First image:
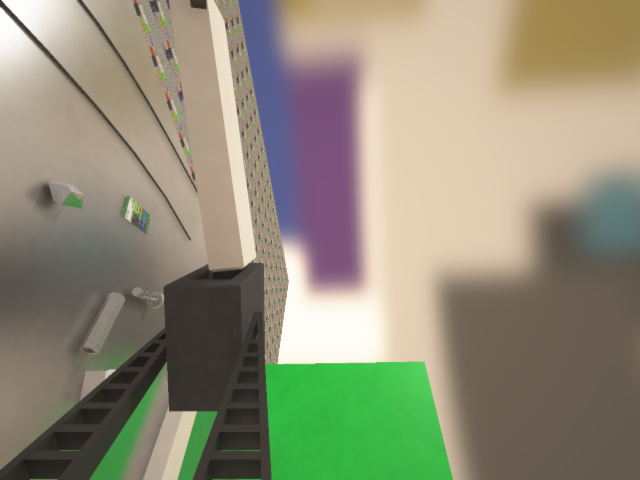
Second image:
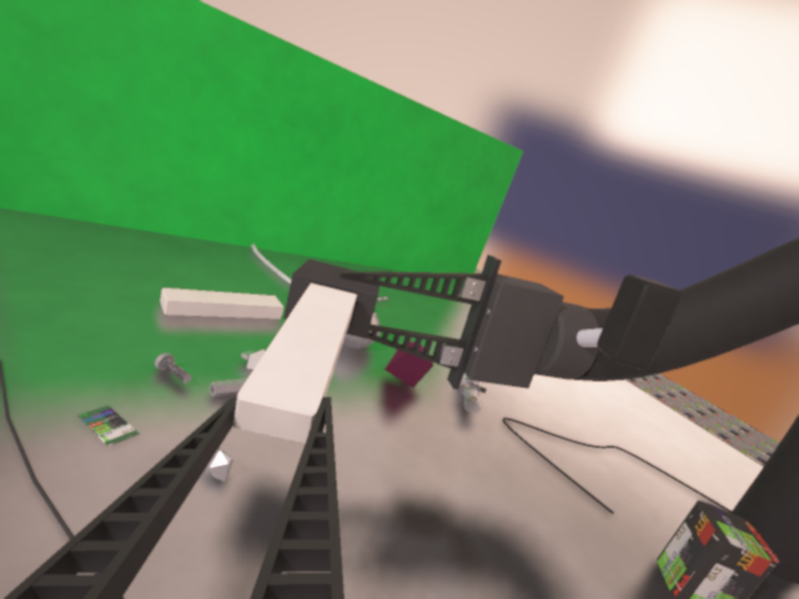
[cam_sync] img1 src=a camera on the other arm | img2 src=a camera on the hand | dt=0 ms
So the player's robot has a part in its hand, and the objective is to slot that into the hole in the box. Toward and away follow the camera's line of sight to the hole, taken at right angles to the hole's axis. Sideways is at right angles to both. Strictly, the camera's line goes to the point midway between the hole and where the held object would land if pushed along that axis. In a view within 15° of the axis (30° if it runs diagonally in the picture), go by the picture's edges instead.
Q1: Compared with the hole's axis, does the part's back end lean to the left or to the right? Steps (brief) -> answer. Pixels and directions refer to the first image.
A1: Tip at [235, 265]
50 mm back along its center line: [221, 172]
If it were straight, that would be at [232, 171]
The difference has a component of 10.9 px to the left
At about 1.97 px/mm, that's 10.9 / 1.97 = 5.5 mm
Its back end leans asin(5.5 / 50) = 6° that way, so its tip points to the right
=> Left

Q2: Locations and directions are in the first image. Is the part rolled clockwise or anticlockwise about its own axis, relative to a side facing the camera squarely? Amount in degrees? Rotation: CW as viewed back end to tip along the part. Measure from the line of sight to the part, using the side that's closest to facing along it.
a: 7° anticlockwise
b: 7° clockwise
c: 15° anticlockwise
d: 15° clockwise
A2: d

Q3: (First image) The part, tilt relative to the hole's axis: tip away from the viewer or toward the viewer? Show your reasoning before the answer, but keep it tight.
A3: If it were straight, the part would be seen about 80° from end-on
It's seen about 82° from end-on
Its back end leans 82 - 80 = 2° away from the viewer, so its tip points toward the viewer
=> Toward

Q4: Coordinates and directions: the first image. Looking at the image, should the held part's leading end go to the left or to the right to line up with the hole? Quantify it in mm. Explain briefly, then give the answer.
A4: Tip at [235, 265], hole at [221, 272]
Gap along the axis ≈ 3.8 mm
Pushed straight in, it lands at [235, 272]
Its miss has a component of 14.1 px to the right
Scale that way ≈ 1.92 px/mm
Offset = 14.1 / 1.92 = 7.3 mm
=> 7.3 mm left

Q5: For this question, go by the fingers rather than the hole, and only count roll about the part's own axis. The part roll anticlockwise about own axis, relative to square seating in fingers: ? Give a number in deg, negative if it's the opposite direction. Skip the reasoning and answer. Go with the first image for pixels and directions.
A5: -15
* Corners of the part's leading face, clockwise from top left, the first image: [213, 272], [229, 262], [253, 259], [242, 268]
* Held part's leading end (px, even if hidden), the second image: [331, 299]
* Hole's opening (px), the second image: [330, 307]
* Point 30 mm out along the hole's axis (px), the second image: [323, 321]
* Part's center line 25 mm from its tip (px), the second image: [325, 313]
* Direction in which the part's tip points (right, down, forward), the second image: [0.03, -0.38, 0.93]
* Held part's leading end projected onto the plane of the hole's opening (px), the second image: [332, 298]
